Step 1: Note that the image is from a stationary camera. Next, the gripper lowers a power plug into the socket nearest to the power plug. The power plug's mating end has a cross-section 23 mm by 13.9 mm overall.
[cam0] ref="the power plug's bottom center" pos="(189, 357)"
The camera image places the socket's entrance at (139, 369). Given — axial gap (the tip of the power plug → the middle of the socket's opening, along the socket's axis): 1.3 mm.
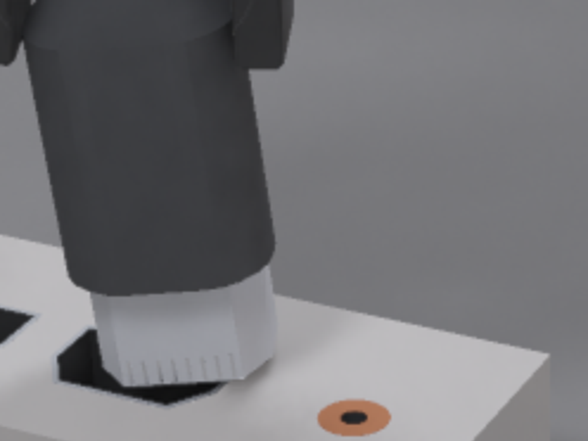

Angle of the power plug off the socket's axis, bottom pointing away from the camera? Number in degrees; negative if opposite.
1
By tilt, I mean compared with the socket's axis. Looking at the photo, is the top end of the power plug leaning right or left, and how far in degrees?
Left, 6°
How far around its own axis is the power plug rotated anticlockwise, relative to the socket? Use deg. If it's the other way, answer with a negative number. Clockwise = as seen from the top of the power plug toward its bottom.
22
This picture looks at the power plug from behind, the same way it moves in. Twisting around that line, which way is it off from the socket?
Counterclockwise.
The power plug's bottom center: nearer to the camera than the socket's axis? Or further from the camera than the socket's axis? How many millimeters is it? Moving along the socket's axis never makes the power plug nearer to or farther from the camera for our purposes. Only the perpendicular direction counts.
0.1 mm further
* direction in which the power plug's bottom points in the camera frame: [0.08, 0.83, 0.55]
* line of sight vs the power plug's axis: 60°
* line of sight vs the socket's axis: 61°
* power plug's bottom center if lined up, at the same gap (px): (138, 360)
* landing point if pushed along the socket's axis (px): (190, 365)
